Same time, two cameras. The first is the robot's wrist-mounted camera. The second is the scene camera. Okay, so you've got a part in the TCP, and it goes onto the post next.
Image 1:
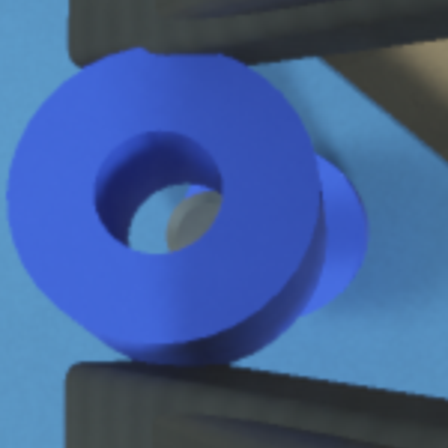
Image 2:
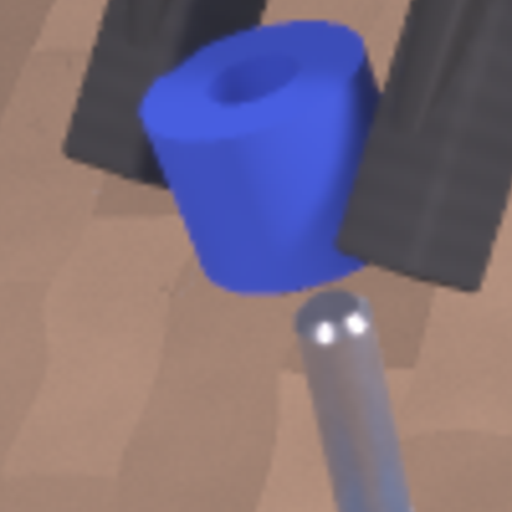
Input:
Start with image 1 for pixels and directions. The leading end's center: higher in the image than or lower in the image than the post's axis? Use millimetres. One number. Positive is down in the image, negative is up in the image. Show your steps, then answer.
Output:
Leading end at (185, 237), post at (209, 235)
Gap along the axis ≈ 8.5 mm
Pushed straight on, it lands at (201, 236)
Its miss has a component of 1.8 px down in the image
Scale that way ≈ 13.14 px/mm
Offset = 1.8 / 13.14 = 0.1 mm
Answer: 0.1
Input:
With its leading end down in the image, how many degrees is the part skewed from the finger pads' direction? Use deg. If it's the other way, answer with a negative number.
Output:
12
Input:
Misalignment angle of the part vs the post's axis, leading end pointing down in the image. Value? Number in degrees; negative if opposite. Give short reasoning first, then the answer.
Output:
Leading end at (185, 237)
10 mm back along its center line: (167, 208)
If it were straight, that would be at (163, 239)
The difference has a component of 30.6 px up in the image
At about 15.41 px/mm, that's 30.6 / 15.41 = 2.0 mm
Its tail end leans asin(2.0 / 10) = 12° that way, so its leading end points down in the image
Answer: 12
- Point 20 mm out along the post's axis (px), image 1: (170, 237)
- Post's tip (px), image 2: (330, 307)
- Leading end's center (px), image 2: (310, 233)
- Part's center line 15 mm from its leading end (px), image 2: (253, 79)
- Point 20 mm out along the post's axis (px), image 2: (289, 118)
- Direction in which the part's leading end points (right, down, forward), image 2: [0.22, 0.79, 0.58]
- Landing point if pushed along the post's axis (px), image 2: (327, 311)
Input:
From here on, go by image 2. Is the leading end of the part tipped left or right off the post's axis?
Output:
Right
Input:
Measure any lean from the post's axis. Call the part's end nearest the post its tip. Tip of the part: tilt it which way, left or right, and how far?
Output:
7° to the left
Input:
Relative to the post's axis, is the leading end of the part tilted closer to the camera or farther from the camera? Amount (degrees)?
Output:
Closer, 9°
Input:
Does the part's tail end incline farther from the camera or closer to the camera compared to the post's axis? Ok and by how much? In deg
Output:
Farther, 9°
